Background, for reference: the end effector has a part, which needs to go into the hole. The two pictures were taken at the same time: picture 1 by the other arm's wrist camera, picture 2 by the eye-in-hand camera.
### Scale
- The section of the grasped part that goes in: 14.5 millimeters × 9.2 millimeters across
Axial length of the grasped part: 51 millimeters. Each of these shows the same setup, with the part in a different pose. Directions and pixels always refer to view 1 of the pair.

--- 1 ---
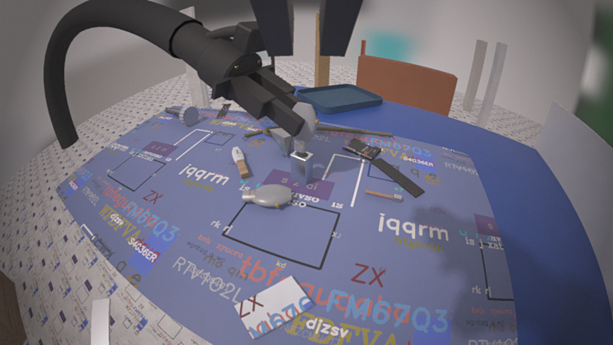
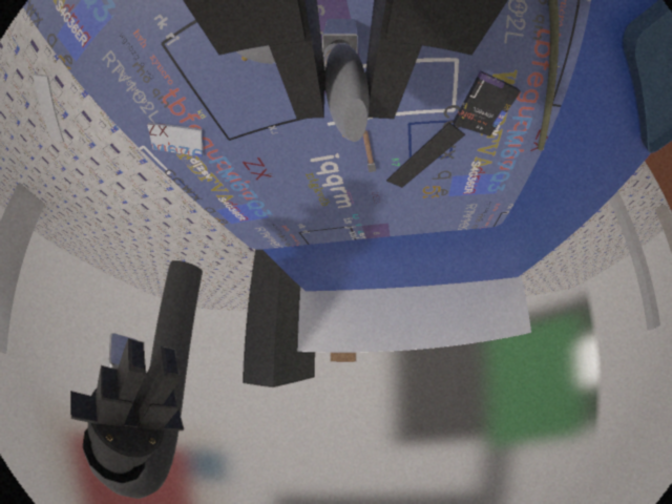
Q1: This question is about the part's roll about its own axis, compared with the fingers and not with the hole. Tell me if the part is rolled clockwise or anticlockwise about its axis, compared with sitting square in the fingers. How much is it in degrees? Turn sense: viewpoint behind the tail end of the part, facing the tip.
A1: 0.0 degrees
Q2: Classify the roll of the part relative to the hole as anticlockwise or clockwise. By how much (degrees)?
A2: 1.0 degrees anticlockwise
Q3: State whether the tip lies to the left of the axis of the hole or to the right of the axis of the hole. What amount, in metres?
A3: 0.002 m left
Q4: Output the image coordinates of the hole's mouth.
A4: (301, 154)
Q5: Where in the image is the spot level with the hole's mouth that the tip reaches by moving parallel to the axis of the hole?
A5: (300, 154)

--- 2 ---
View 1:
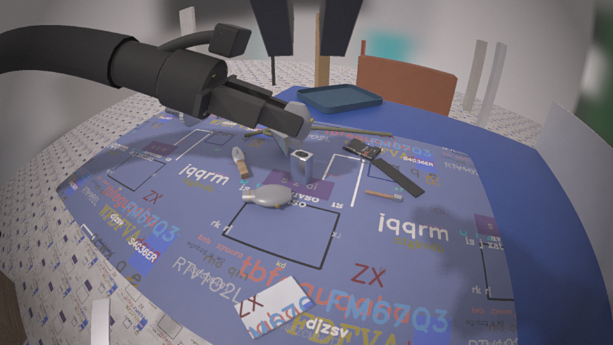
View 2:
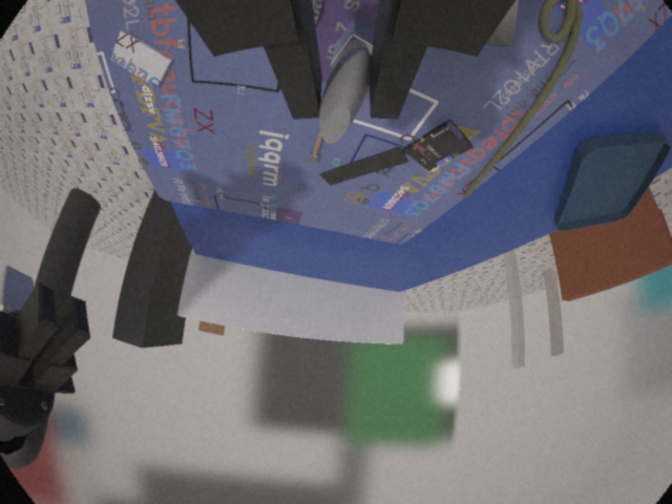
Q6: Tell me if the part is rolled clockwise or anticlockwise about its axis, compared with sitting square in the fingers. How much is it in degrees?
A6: 20.2 degrees clockwise
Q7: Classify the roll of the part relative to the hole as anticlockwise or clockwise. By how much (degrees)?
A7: 10.6 degrees anticlockwise
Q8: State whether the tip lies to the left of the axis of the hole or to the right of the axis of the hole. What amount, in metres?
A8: 0.006 m left
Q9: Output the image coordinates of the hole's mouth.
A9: (301, 154)
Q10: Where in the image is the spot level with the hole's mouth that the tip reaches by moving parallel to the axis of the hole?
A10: (295, 153)
